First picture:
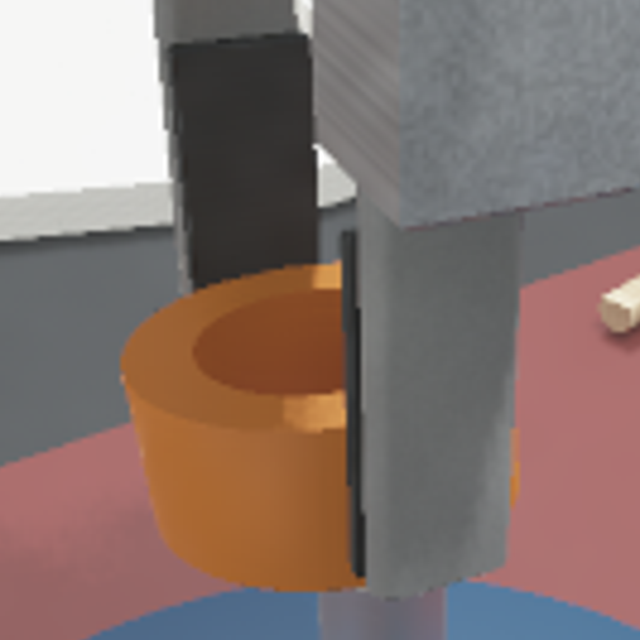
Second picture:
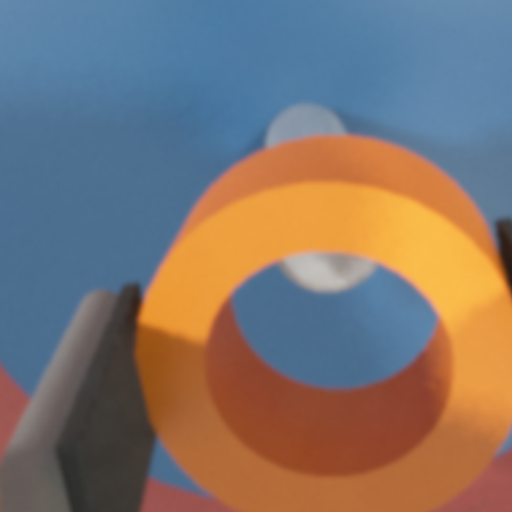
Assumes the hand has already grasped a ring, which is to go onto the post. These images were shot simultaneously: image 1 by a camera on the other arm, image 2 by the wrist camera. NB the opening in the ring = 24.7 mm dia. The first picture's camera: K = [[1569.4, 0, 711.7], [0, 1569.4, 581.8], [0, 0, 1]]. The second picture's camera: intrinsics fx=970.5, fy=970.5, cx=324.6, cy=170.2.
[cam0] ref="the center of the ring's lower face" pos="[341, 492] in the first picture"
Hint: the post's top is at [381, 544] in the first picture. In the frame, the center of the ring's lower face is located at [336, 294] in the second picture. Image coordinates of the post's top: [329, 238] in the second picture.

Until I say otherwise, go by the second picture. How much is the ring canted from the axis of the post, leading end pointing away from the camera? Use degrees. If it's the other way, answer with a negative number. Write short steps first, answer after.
If it were straight, the ring would be seen about 21° from end-on
It's seen about 24° from end-on
Its tail end leans 24 - 21 = 3° away from the camera, so its leading end points toward the camera
Final answer: -3
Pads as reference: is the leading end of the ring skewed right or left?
right
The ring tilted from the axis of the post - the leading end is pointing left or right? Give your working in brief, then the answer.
Leading end at [336, 294]
10 mm back along its center line: [332, 331]
If it were straight, that would be at [343, 326]
The difference has a component of 12.1 px left
At about 9.39 px/mm, that's 12.1 / 9.39 = 1.3 mm
Its tail end leans asin(1.3 / 10) = 7° that way, so its leading end points right
Final answer: right
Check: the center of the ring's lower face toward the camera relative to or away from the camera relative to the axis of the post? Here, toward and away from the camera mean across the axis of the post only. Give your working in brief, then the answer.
The second picture: leading end at [336, 294], post at [329, 238]
The first picture: leading end at [341, 492], post at [381, 544]
Let g be the gap along the axis, d the offset away from the second picture's camera, and s the offset to the right in the second picture
s ≈ -0.8 mm
In the second picture it looks 6.4 mm out along the axis: 0.3 g + 0.95 d + 0.01 s = 6.4
In the first picture it looks 5.8 mm out along the axis: 0.78 g - 0.29 d - 0.55 s = 5.8
Solving: g = 8.4 mm, d = 4.1 mm
Final answer: away
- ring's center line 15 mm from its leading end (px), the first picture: [323, 366]
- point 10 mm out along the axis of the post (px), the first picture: [379, 472]
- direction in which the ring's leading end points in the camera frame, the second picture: [0.05, -0.28, 0.96]
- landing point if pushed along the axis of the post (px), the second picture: [331, 270]
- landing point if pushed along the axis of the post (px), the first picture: [344, 552]
